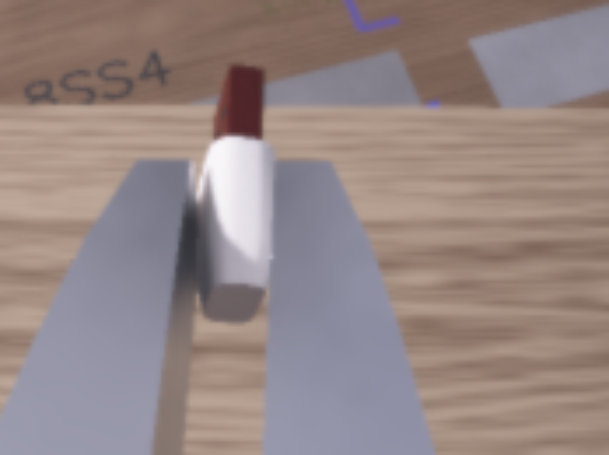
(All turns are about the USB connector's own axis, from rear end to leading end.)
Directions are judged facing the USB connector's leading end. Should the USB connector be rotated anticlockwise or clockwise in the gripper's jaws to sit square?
clockwise
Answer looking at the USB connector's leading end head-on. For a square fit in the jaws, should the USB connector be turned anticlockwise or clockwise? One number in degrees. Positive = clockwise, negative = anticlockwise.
14.6
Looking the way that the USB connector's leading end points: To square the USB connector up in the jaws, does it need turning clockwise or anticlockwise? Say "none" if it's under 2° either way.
anticlockwise
